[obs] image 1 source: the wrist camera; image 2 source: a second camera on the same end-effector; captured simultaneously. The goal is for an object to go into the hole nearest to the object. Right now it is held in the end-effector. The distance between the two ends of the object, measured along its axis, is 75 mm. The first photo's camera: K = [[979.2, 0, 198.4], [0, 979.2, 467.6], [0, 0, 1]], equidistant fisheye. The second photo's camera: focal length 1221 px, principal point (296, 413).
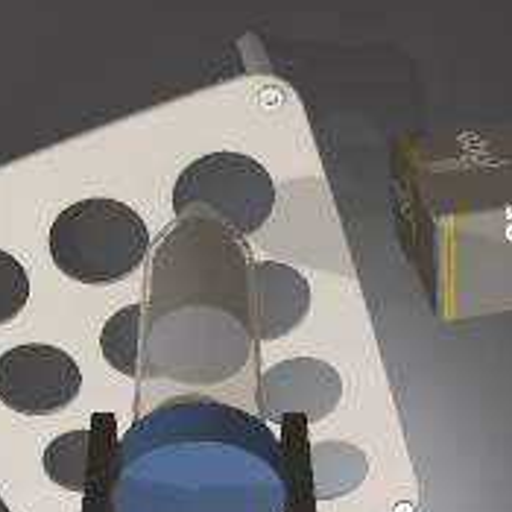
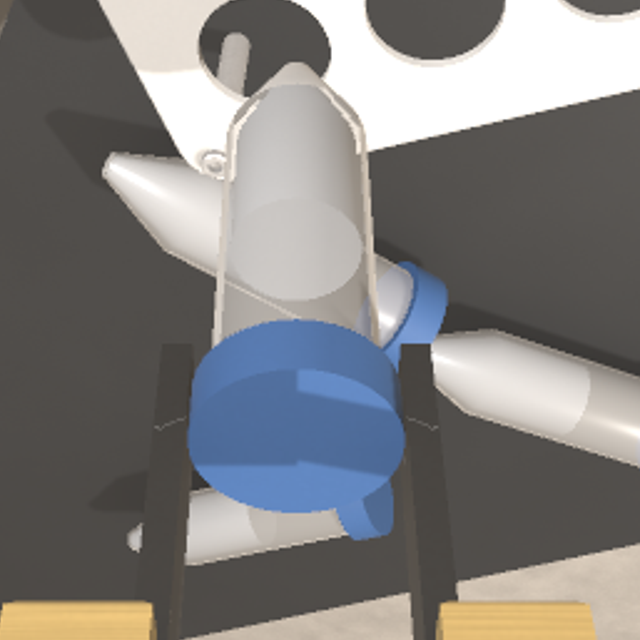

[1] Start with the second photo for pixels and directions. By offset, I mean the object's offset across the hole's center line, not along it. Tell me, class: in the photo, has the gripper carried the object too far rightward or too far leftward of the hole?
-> It has carried it too far rightward.
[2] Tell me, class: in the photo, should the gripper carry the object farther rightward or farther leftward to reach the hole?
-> It should carry it farther leftward.
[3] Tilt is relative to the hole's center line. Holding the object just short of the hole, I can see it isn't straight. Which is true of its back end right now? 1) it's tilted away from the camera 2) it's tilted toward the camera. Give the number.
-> 2
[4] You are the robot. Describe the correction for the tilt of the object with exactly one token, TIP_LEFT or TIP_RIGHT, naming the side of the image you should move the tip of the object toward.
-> TIP_RIGHT
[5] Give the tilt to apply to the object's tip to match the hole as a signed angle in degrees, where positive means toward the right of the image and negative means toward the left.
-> +4°
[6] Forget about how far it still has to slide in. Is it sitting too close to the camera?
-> Yes
